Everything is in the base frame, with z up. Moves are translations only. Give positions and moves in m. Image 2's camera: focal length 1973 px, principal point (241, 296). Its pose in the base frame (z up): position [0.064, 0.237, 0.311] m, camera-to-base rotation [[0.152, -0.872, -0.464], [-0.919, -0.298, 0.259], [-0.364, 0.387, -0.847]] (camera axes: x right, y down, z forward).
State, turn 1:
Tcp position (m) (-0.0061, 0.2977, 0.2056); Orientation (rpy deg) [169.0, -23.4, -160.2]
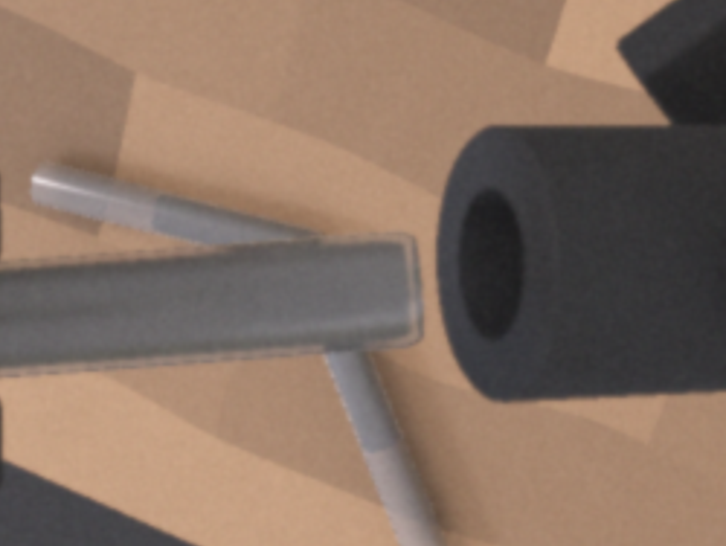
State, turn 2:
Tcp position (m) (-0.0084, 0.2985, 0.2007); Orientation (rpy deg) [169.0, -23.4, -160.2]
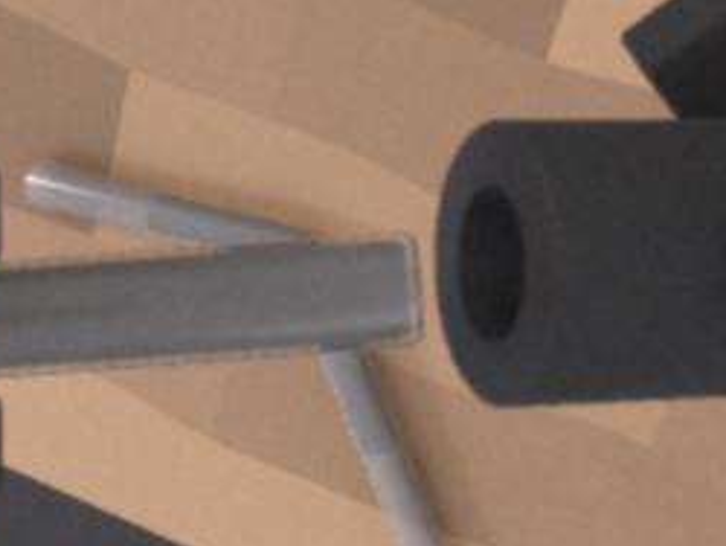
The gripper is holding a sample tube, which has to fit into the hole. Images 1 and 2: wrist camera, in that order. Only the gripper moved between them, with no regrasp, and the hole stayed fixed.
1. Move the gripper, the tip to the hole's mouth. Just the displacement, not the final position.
(0.0007, -0.0037, -0.0058)
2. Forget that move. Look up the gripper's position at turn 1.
(-0.0061, 0.2977, 0.2056)
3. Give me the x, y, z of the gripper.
(-0.0084, 0.2985, 0.2007)
